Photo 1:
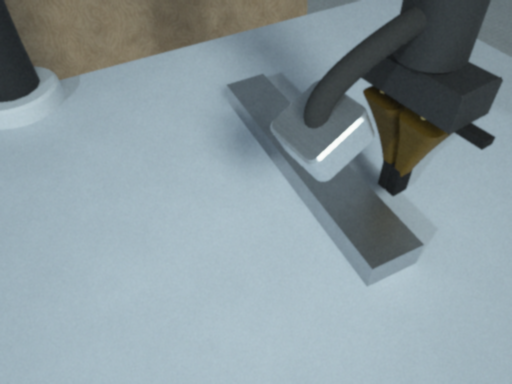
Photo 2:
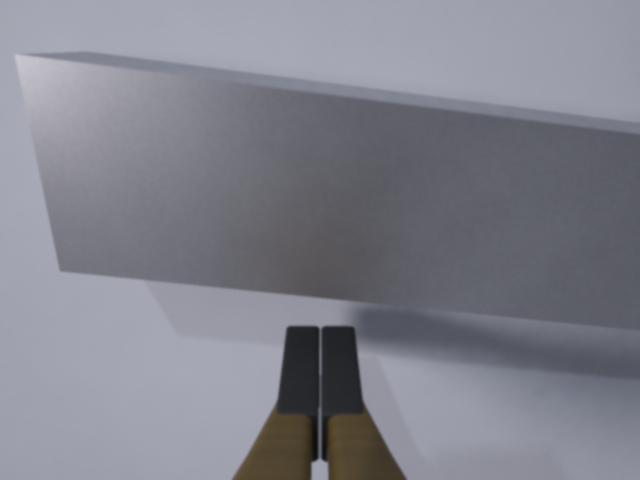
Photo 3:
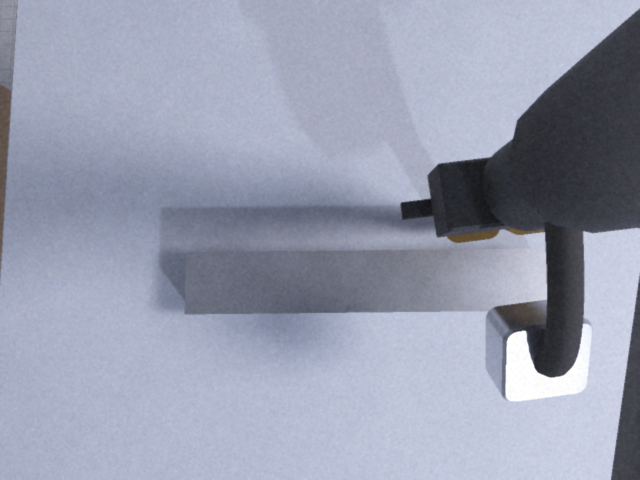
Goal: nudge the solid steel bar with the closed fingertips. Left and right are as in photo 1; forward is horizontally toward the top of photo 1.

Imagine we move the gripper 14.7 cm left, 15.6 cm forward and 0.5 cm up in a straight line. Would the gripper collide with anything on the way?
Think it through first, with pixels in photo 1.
Path of the gripper's tip: (391, 186) to (214, 78)
Height above the table: 1.4 cm to 1.9 cm
After 4.0 cm, a finger hits the solid steel bar at (338, 153).
Answer: Yes.
